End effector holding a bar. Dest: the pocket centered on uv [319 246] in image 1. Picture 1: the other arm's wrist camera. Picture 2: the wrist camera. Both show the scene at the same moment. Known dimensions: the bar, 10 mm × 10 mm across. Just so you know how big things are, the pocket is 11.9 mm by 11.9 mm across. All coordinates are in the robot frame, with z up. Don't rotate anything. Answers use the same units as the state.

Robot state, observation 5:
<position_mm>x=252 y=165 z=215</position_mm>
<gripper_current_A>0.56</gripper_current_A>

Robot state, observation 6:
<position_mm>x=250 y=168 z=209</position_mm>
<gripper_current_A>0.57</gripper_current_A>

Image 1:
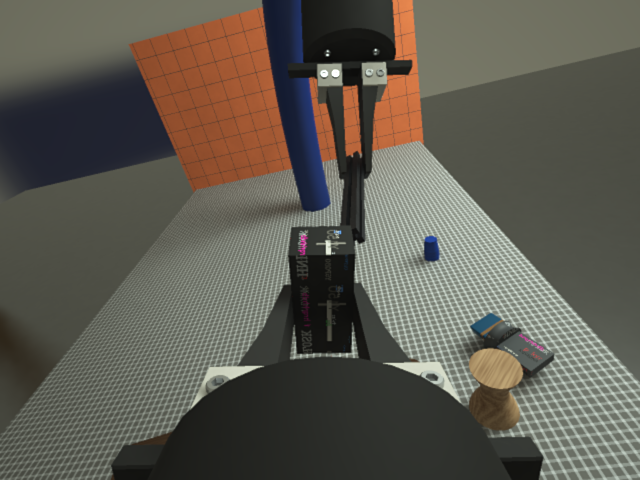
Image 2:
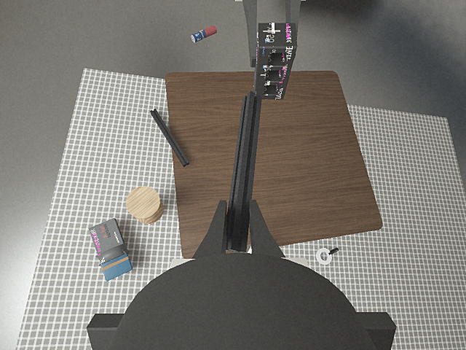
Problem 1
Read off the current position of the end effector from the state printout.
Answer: x=250 y=168 z=209

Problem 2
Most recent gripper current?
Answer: 0.57 A

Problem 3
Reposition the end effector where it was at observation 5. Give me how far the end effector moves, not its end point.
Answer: x=2 y=-3 z=6
